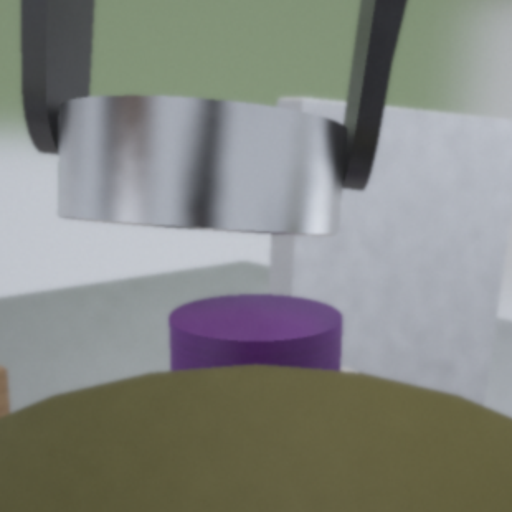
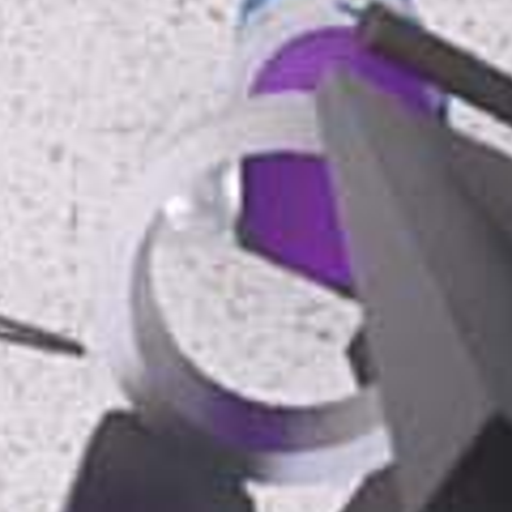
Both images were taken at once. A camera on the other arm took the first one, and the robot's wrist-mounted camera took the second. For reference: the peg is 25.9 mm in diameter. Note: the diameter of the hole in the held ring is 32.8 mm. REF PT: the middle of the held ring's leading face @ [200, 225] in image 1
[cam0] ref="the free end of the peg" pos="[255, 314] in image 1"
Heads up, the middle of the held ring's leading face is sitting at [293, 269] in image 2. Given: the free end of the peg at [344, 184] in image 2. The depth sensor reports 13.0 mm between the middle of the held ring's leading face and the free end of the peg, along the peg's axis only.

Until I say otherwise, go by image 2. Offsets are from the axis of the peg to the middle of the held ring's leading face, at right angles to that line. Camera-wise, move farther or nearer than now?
Nearer
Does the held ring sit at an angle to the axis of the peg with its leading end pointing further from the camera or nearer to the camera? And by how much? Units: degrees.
7° further
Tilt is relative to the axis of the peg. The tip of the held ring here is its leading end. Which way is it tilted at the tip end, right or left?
right
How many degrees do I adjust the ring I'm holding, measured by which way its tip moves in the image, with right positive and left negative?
-3°
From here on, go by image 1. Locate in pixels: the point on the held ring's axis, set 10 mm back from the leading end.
[204, 156]
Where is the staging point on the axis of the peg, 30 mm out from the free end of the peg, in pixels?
[255, 103]
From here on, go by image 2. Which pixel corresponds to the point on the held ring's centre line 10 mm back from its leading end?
[287, 293]
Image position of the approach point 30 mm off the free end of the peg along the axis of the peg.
[354, 278]
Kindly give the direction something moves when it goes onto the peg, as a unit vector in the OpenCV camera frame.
[0.05, -0.36, 0.93]
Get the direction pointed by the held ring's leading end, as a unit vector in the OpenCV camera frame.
[0.12, -0.25, 0.96]
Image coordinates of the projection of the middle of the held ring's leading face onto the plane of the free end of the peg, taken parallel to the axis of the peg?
[293, 230]
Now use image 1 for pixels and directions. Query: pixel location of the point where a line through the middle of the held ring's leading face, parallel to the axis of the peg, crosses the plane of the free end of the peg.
[202, 310]
